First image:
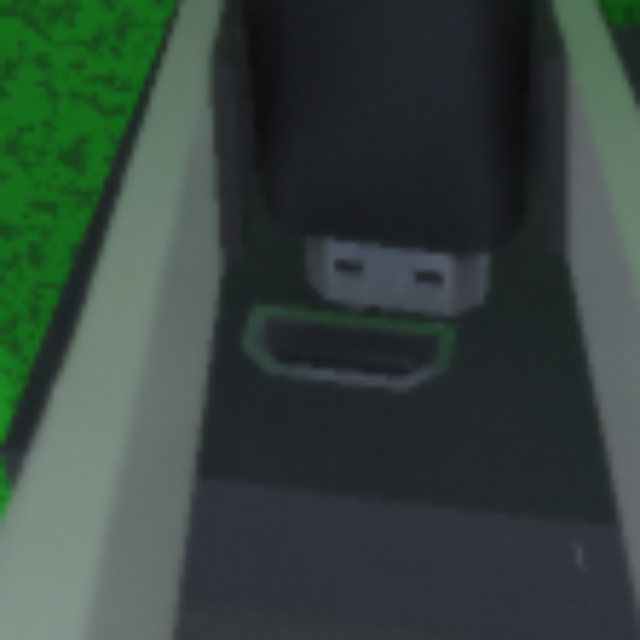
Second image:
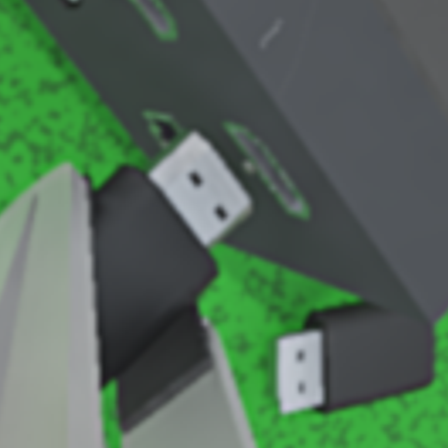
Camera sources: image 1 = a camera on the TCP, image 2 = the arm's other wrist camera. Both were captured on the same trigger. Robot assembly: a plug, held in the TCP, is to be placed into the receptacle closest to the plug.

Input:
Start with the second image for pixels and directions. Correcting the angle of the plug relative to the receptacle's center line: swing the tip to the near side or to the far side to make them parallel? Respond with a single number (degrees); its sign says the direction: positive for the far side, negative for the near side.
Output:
0
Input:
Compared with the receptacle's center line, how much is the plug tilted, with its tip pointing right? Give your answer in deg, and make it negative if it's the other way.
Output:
+1
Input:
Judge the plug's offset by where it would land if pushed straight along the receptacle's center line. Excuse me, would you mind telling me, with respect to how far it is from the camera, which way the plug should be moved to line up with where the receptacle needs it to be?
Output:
Nearer the camera
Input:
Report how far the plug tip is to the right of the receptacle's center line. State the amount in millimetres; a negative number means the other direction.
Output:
-4.6
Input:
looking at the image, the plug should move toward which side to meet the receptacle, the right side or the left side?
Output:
the right side
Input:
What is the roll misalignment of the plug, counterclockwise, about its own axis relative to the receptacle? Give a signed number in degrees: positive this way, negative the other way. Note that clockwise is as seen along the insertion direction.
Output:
-1
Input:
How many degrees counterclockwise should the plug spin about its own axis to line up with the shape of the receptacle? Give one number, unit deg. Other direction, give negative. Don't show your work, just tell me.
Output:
+1
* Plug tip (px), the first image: [395, 290]
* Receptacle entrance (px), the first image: [346, 348]
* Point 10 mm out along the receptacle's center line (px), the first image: [339, 260]
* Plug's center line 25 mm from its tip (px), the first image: [387, 45]
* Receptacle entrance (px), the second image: [271, 172]
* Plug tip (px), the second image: [222, 170]
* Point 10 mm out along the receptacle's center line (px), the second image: [218, 226]
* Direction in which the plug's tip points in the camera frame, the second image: [0.71, -0.68, 0.17]
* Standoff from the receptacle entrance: 4.1 mm
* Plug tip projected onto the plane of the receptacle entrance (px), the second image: [243, 149]
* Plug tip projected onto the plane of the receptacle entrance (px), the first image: [397, 324]
